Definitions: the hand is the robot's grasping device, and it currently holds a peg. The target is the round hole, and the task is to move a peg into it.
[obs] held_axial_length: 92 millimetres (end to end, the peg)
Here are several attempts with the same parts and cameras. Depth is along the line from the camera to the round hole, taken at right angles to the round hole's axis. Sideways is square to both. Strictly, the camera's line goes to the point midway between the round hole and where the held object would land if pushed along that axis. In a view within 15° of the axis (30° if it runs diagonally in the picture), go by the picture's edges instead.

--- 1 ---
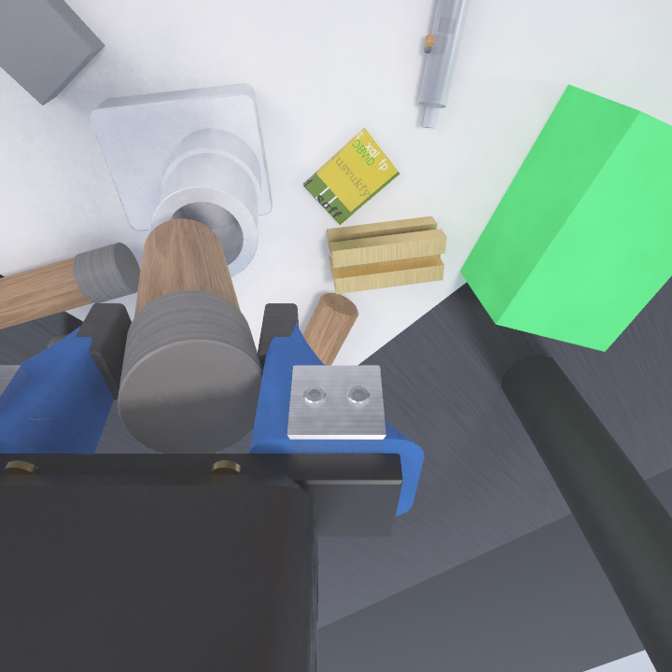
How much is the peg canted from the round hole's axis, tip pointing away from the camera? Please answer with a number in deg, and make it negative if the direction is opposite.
10
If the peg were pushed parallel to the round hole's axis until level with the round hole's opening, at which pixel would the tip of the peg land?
(187, 239)

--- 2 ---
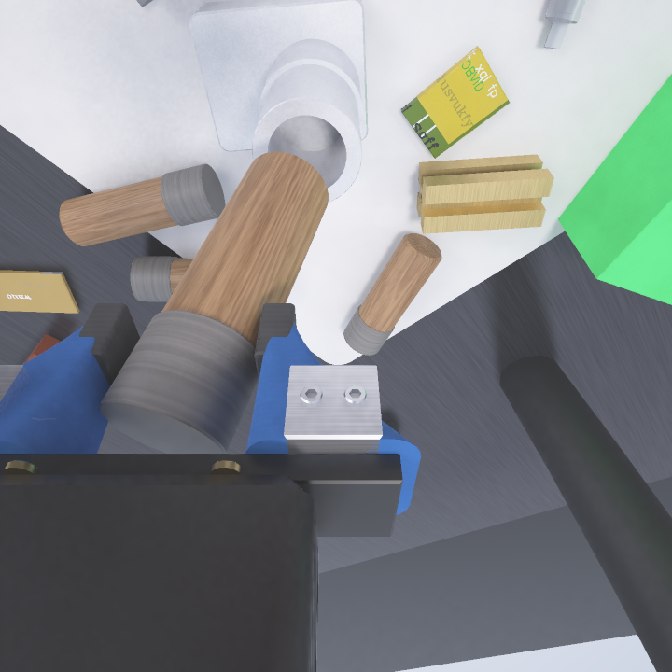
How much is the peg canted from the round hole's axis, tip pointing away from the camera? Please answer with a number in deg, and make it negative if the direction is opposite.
-14
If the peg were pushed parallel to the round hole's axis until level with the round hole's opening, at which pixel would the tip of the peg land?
(294, 157)

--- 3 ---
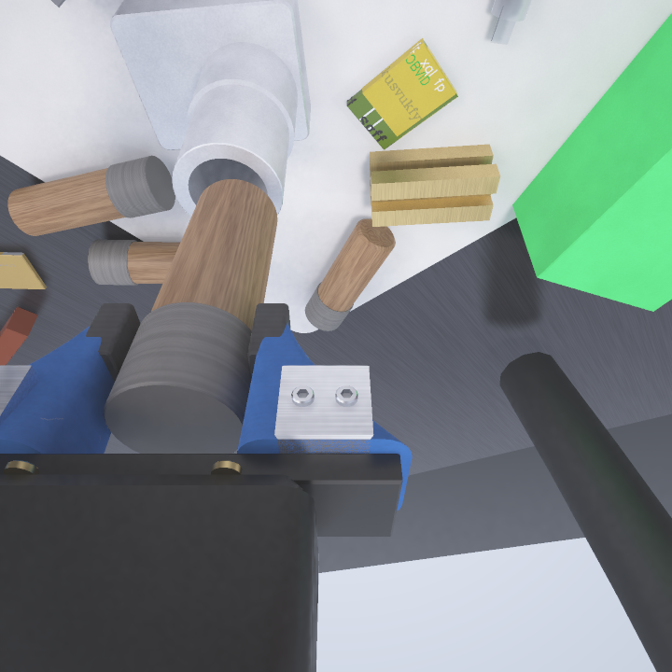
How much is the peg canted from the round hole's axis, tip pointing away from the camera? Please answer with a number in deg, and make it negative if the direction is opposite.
9
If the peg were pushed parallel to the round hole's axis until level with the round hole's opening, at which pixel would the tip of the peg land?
(242, 192)

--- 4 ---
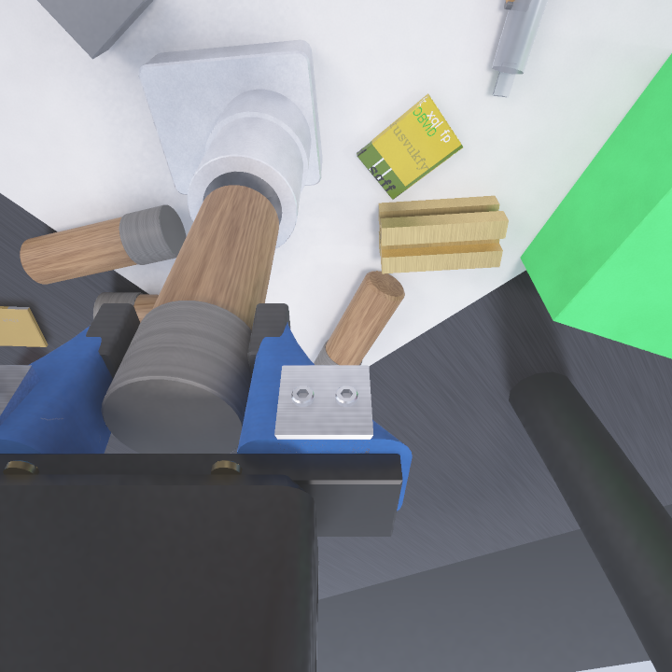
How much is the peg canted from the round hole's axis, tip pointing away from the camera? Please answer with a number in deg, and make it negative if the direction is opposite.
0
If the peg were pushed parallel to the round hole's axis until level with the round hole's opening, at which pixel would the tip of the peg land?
(243, 210)
